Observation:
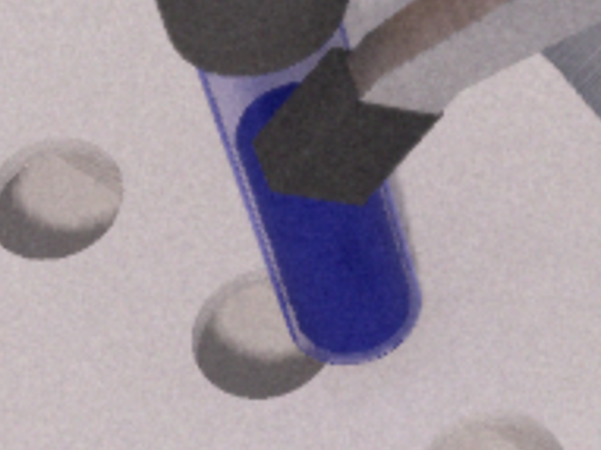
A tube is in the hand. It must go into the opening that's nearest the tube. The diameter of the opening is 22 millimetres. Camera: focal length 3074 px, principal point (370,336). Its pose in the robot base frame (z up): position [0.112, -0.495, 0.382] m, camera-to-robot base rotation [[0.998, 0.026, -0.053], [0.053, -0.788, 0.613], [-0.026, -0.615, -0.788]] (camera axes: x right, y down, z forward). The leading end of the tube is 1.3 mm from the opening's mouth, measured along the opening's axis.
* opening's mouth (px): (264,333)
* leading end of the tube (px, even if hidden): (355,312)
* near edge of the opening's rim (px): (286,394)
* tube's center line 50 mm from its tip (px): (285,95)
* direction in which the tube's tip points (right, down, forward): [0.18, 0.57, 0.80]
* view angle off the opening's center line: 31°
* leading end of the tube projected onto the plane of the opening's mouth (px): (356,316)

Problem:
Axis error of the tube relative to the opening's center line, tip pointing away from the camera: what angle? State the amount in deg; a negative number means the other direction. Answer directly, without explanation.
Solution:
-7

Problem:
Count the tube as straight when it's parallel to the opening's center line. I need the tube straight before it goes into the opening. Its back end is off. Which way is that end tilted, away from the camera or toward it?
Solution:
Away from the camera.

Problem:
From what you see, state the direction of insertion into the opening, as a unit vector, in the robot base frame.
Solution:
[0.12, 0.17, -0.98]

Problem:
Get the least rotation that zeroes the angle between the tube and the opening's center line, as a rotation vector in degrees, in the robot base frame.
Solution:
[7, 2, 1]

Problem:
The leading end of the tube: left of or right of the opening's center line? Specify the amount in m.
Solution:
right, 0.014 m

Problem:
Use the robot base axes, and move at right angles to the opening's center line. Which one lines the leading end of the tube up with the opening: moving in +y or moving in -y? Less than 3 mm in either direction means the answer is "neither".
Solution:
neither
